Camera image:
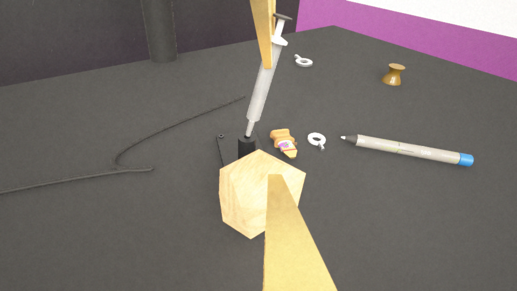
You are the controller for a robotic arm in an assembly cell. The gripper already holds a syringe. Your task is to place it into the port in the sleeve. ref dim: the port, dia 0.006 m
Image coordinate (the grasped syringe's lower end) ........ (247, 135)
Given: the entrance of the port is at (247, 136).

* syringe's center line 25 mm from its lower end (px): (254, 111)
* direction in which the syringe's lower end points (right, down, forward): [-0.26, 0.81, 0.53]

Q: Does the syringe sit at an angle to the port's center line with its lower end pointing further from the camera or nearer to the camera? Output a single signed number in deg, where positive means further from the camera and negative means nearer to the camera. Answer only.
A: -4.7
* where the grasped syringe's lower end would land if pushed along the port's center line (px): (247, 137)

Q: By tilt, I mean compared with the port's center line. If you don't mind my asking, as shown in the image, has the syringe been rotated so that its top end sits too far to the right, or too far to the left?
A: Its top end sits 12.4° too far to the right.

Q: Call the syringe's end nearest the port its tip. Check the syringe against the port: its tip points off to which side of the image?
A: Left
